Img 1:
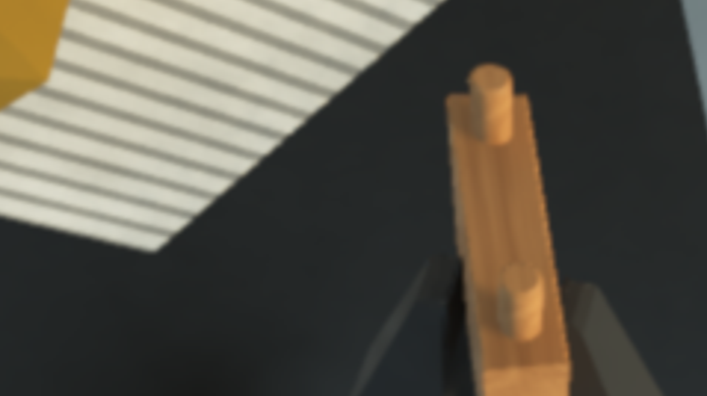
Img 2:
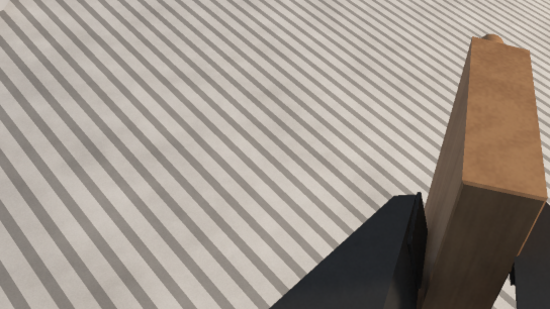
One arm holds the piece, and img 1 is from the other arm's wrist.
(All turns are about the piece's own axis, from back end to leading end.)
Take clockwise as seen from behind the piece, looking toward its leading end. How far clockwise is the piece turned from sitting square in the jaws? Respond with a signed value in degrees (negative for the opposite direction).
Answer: +20
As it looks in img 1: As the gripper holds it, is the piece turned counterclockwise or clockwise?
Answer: counterclockwise
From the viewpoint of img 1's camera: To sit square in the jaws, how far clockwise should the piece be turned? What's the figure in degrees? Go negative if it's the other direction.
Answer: +20
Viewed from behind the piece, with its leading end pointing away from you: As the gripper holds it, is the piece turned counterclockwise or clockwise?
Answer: clockwise
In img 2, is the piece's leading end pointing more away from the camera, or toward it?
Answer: away
